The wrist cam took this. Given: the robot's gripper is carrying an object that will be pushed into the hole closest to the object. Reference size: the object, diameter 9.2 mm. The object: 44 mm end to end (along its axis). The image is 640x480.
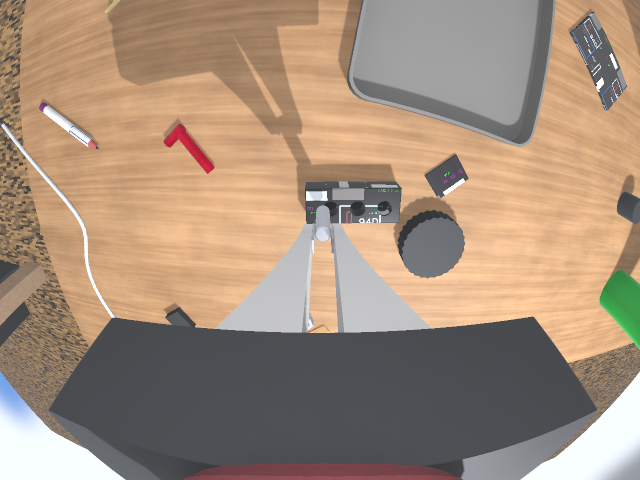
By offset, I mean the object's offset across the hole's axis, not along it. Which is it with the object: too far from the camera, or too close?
Too close to the camera, 2.3 mm.
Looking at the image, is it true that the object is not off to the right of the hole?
Yes
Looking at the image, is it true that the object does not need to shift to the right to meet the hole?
No
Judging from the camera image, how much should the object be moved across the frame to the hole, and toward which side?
5.5 mm toward the right
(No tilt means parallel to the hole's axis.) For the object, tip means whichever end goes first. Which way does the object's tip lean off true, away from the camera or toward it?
Away
